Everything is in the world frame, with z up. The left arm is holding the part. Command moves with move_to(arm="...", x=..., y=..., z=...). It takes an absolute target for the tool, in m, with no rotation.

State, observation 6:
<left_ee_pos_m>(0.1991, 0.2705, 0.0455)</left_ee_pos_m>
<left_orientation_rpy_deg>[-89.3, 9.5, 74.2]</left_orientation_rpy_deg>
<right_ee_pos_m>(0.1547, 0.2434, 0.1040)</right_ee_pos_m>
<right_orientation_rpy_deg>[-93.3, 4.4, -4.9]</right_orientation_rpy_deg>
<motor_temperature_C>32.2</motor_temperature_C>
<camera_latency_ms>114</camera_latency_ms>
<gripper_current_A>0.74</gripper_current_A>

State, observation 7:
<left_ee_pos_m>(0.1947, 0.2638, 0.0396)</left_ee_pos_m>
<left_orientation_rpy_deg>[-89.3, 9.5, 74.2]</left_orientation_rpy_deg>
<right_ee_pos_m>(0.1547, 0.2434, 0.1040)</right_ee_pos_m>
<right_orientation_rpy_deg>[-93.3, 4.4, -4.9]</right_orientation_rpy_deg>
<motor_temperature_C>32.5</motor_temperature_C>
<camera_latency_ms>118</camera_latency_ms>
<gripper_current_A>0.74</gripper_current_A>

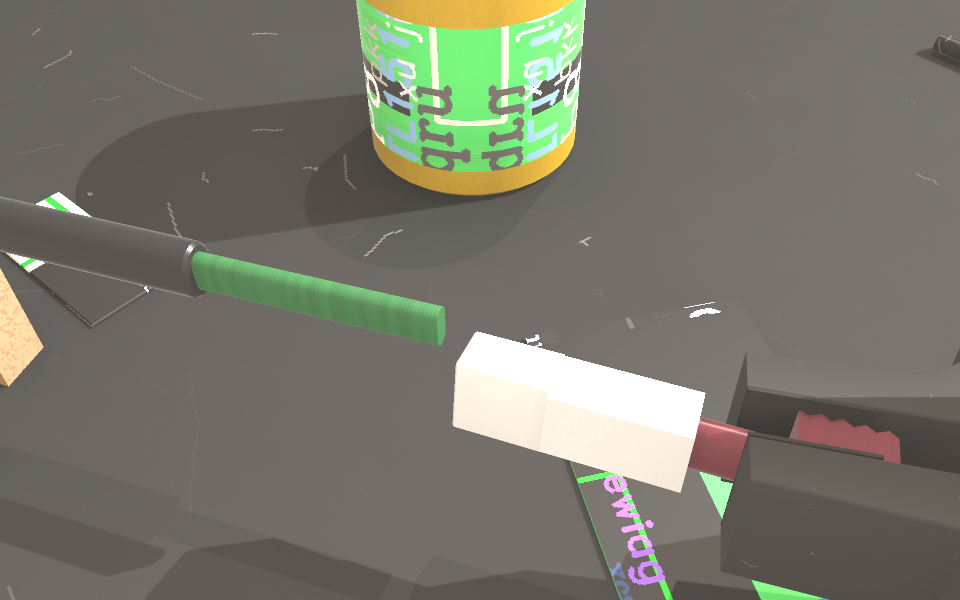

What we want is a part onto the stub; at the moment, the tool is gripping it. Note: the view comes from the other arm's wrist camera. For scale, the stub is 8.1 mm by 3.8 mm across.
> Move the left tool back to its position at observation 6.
move_to(arm="left", x=0.1991, y=0.2705, z=0.0455)
